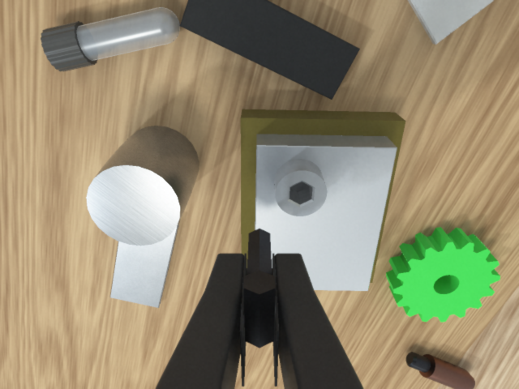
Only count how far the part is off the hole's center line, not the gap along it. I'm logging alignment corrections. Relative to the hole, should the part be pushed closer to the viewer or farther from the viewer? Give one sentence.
It should be pushed closer to the viewer.
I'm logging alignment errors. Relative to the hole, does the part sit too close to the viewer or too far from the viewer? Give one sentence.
It sits too far from the viewer.
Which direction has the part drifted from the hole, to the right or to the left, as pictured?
It has drifted to the left.
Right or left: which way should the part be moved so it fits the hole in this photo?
right
